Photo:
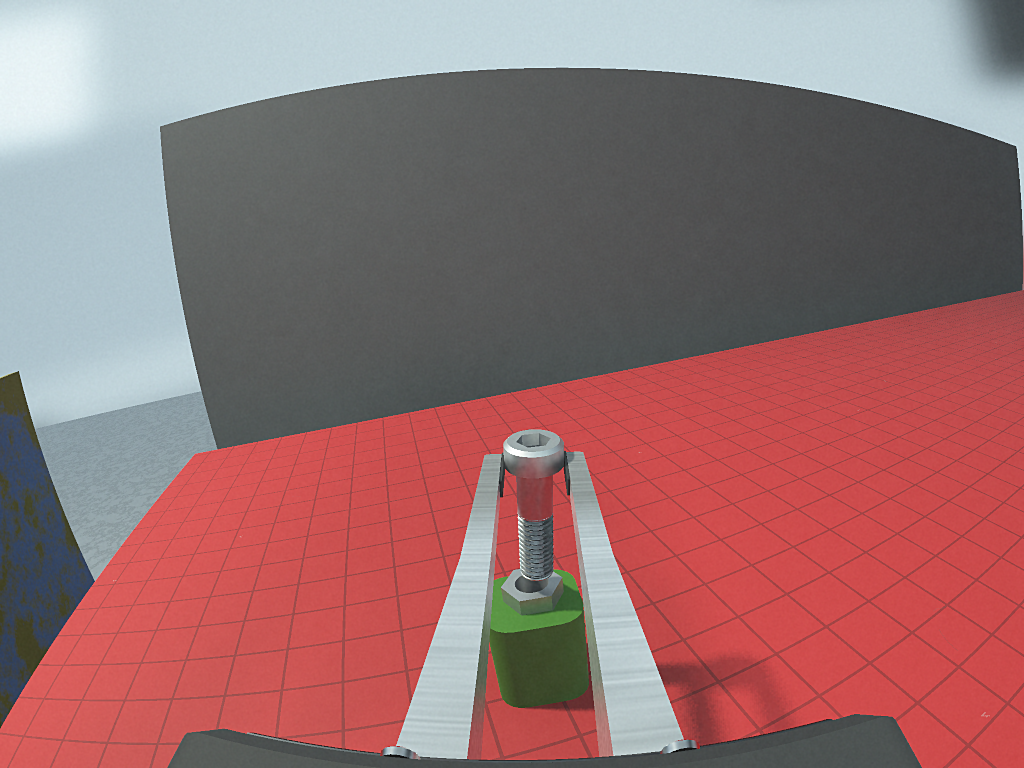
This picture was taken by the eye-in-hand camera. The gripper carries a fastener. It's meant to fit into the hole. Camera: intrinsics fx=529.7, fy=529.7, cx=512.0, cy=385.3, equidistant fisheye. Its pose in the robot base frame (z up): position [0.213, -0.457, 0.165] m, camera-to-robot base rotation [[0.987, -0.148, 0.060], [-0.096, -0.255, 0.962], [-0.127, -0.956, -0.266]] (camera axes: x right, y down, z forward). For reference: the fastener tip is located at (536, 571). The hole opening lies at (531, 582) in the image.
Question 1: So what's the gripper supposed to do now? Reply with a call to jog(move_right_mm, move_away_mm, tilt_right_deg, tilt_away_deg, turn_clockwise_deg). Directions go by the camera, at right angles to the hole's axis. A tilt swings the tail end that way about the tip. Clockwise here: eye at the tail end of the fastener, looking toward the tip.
jog(-2.4, 2.9, -5, 4, 0)
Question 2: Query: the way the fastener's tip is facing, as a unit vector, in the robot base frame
[-0.08, 0.07, -0.99]
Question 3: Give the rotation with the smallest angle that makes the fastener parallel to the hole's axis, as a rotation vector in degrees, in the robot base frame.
[-4, -5, 0]
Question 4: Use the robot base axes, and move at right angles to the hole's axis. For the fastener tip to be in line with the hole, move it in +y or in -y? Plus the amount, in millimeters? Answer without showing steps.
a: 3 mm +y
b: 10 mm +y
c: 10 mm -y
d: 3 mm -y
a
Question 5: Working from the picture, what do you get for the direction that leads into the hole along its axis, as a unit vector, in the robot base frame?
[0.00, 0.00, -1.00]
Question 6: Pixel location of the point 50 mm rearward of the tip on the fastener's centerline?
(533, 443)
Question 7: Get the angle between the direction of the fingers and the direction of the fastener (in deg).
90°
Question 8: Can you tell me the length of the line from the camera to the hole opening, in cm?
19.6 cm
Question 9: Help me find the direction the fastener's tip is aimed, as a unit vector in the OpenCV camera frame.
[0.04, 0.94, 0.33]
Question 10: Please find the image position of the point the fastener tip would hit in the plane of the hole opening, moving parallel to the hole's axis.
(538, 586)
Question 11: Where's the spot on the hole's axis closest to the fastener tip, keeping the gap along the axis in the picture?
(529, 567)
